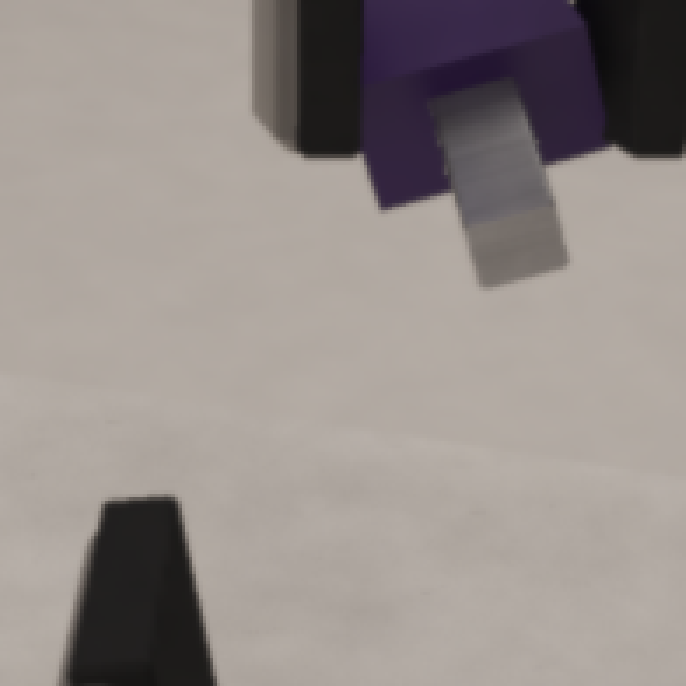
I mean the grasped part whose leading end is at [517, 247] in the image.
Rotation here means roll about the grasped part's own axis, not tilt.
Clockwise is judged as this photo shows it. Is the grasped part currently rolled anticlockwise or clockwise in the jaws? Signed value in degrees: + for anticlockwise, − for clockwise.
20
